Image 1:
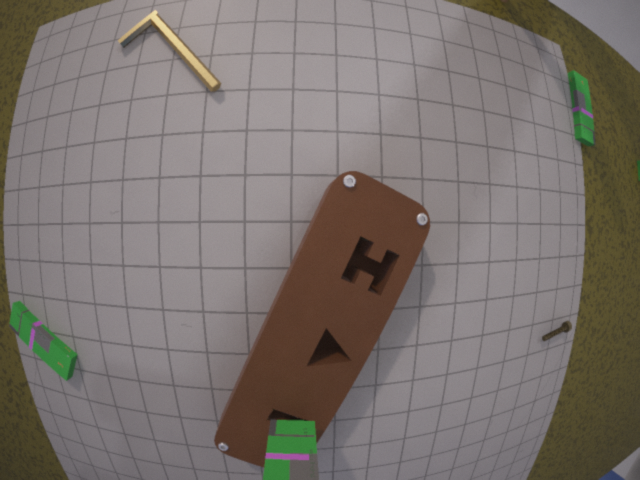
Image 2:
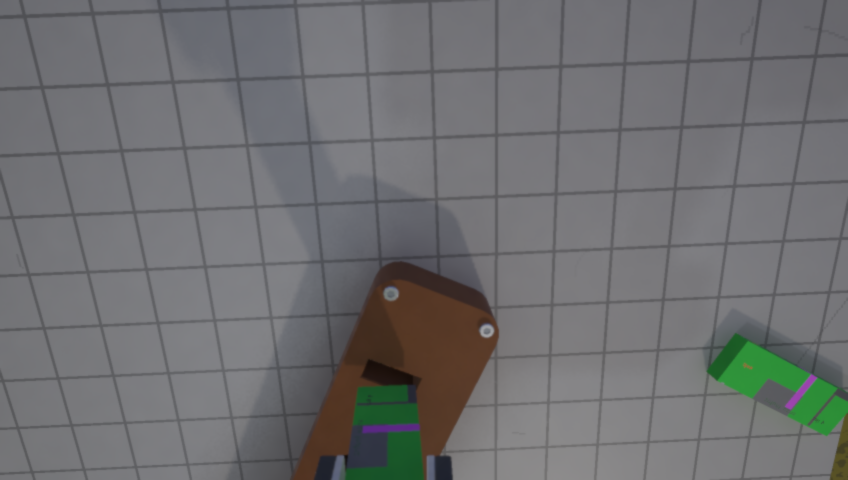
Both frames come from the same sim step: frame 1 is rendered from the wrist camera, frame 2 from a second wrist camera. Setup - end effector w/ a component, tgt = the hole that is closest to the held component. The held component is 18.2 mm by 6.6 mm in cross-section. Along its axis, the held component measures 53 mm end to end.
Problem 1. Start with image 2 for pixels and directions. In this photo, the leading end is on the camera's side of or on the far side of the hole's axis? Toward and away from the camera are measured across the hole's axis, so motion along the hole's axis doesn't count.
far side
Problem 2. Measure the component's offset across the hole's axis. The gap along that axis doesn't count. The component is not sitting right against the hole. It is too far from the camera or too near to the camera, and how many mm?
Too far from the camera, by 2 mm.
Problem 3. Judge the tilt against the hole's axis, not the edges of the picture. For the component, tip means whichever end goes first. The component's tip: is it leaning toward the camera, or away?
away
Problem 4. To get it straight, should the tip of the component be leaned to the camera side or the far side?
Lean it 3° to the camera side.
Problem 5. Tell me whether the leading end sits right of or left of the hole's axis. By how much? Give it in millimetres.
left, 1 mm
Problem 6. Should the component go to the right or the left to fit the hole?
It should go to the right.
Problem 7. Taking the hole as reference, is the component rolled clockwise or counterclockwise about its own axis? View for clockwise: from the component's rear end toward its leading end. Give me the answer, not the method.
counterclockwise
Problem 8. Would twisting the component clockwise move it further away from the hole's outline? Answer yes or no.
No
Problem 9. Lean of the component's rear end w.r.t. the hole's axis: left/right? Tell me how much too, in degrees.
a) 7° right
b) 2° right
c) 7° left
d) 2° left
b
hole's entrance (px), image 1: (289, 421)
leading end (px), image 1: (292, 426)
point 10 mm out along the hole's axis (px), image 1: (290, 435)
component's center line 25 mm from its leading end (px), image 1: (291, 468)
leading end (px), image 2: (387, 395)
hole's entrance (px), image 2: (390, 377)
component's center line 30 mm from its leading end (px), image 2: (385, 459)
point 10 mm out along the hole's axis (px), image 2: (389, 395)
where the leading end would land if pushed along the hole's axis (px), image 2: (388, 384)
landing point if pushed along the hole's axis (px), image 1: (292, 417)
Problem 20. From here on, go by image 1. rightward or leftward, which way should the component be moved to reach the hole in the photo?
leftward
